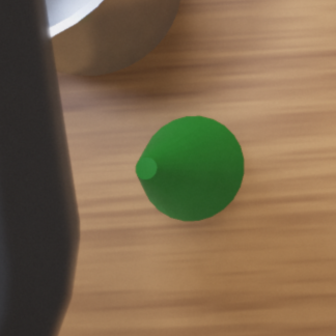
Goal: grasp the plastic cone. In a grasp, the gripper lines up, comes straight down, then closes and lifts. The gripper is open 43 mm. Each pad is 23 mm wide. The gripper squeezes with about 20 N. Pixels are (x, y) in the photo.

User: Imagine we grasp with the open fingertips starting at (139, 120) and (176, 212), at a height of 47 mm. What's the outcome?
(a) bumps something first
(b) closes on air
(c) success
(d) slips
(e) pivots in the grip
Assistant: c
